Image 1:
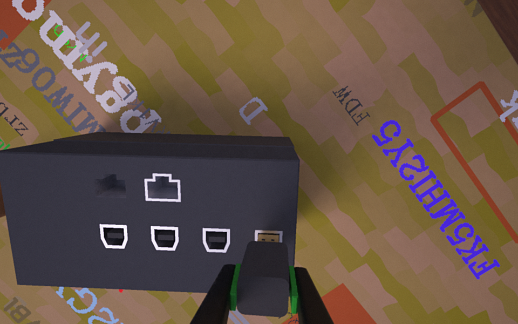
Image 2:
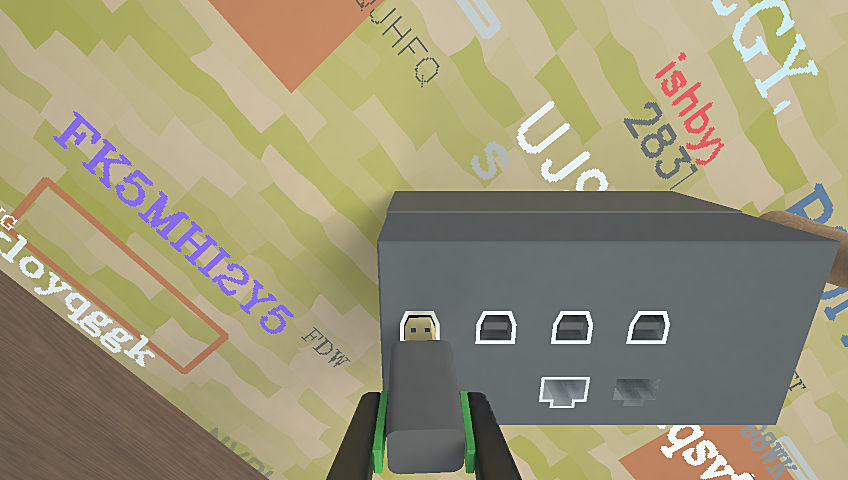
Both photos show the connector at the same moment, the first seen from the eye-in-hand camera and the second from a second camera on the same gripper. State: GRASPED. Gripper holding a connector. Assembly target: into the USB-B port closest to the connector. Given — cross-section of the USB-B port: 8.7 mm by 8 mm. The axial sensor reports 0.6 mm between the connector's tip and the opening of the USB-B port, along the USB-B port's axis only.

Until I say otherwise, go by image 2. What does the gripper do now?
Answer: Swing the connector's rear end 2° to the left and 5° nearer to the camera, pivoting on its tip. Then guide it straight in.
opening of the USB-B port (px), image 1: [268, 242]
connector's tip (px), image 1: [268, 243]
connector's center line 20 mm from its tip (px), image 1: [265, 267]
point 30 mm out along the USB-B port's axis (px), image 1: [268, 290]
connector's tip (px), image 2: [419, 328]
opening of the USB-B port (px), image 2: [419, 327]
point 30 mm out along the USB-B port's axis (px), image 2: [418, 408]
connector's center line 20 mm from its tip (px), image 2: [422, 383]
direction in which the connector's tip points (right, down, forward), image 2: [-0.04, -0.39, 0.92]
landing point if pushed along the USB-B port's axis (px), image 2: [419, 327]
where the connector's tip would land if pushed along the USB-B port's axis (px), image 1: [268, 242]
